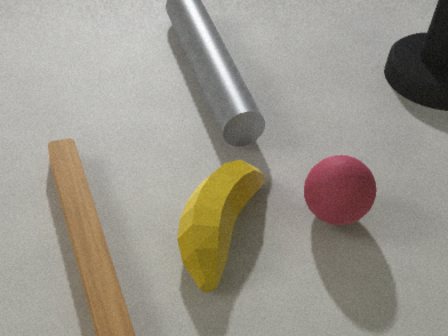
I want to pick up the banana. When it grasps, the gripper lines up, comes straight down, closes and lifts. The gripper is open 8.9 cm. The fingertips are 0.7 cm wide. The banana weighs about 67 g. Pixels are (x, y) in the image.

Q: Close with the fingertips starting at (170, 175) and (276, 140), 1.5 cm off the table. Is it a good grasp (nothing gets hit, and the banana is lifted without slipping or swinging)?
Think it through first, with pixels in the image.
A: Way in: clear.
Between the pads: nothing. They close 0.6 cm to the side of it.
Answer: No
